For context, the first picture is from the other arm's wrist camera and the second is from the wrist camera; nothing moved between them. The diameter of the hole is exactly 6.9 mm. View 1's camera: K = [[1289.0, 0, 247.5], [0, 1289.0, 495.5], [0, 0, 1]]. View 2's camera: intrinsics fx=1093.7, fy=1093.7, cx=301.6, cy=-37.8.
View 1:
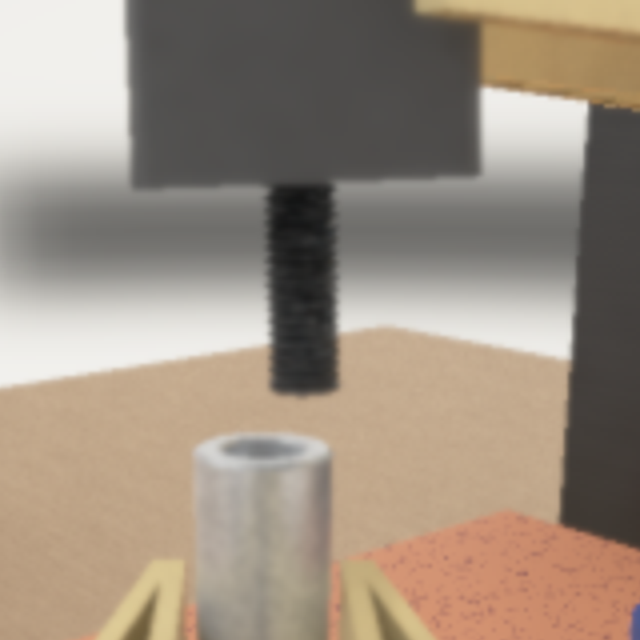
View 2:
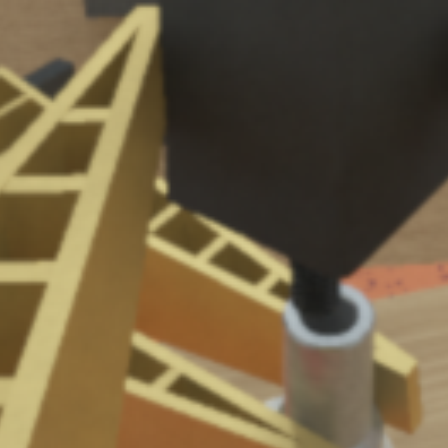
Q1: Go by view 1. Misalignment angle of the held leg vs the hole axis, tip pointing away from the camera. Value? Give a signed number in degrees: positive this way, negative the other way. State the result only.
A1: 2
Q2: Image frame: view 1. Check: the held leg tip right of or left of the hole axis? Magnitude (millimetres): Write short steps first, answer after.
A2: Tip at (304, 389), hole at (263, 447)
Gap along the axis ≈ 4.7 mm
Pushed straight in, it lands at (304, 446)
Its miss has a component of 40.7 px right
Scale that way ≈ 12.34 px/mm
Offset = 40.7 / 12.34 = 3.3 mm
Answer: Right, 3.3 mm
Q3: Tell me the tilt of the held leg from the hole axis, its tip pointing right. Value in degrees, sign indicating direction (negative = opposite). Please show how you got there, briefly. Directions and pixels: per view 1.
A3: Tip at (304, 389)
20 mm back along its center line: (298, 130)
If it were straight, that would be at (306, 129)
The difference has a component of 8.1 px left
At about 13.23 px/mm, that's 8.1 / 13.23 = 0.6 mm
Its back end leans asin(0.6 / 20) = 2° that way, so its tip points right
Answer: 2
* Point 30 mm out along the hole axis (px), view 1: (263, 56)
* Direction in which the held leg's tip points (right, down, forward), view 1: [0.04, 0.95, 0.31]
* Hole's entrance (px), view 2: (328, 313)
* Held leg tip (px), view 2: (315, 301)
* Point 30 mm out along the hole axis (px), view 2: (330, 106)
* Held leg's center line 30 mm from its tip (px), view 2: (313, 78)
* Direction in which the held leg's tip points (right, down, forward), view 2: [0.01, 0.91, 0.41]
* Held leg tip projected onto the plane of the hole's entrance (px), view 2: (315, 331)
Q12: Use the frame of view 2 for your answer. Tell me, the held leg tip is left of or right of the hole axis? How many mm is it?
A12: Left, 1.6 mm
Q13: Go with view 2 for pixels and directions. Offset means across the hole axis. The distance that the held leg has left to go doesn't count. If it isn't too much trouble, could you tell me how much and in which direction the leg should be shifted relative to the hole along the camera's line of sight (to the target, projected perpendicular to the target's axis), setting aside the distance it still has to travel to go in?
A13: 2.9 mm away from the camera
